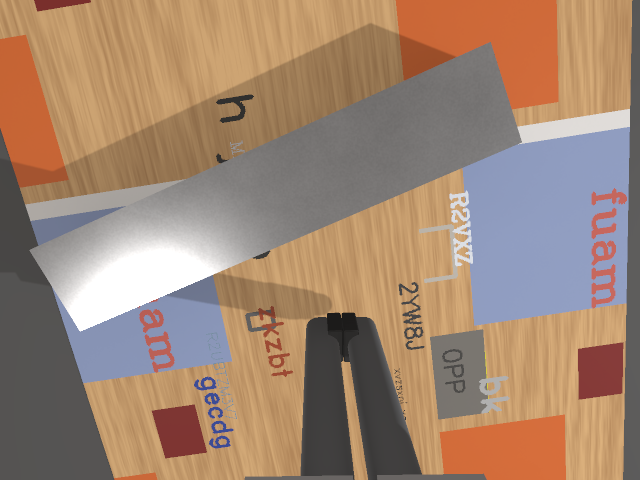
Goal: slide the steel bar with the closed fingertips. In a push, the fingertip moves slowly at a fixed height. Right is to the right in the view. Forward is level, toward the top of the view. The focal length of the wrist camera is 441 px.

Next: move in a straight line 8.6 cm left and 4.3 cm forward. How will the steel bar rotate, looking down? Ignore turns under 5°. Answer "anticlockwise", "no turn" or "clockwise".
clockwise

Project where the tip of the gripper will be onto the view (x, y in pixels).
(104, 218)

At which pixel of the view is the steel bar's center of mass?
(274, 190)
